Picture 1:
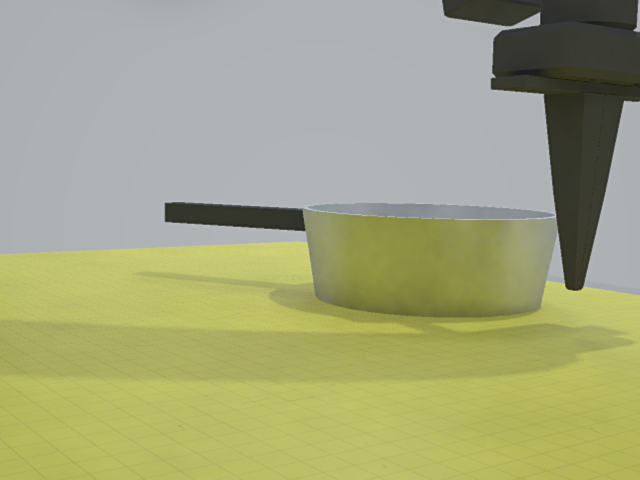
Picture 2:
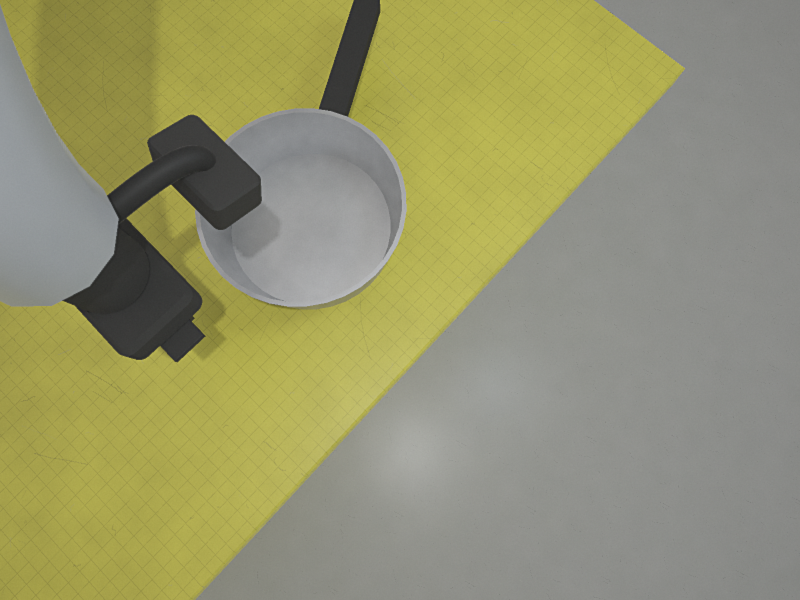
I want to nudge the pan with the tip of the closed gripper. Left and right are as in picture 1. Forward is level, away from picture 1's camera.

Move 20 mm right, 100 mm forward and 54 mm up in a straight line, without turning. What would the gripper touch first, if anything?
Nothing
